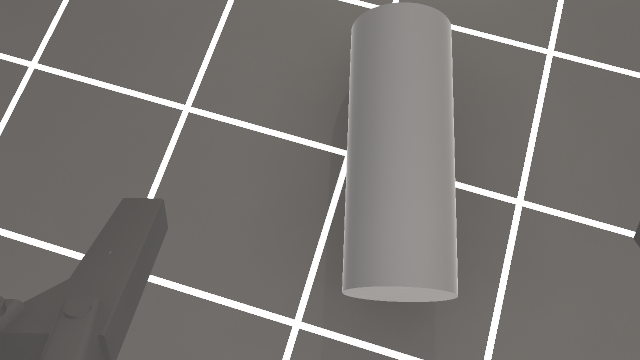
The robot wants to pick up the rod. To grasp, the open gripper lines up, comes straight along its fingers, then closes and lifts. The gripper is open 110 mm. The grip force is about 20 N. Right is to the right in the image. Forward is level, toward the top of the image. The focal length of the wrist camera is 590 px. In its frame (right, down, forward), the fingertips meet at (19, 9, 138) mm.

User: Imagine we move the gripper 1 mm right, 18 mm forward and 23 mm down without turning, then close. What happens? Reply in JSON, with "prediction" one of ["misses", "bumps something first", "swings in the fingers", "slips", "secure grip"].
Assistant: {"prediction": "slips"}

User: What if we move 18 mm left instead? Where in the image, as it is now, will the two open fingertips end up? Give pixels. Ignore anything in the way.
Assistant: (90, 214) and (562, 224)

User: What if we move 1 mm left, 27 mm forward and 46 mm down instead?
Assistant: (204, 170) and (547, 177)

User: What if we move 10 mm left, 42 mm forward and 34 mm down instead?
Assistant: (171, 112) and (526, 120)
